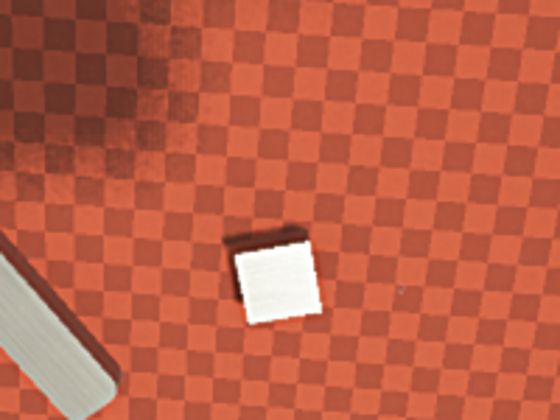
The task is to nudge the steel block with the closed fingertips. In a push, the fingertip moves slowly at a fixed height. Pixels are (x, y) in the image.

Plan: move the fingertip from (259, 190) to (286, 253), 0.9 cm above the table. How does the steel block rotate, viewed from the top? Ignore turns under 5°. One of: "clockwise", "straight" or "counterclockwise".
clockwise
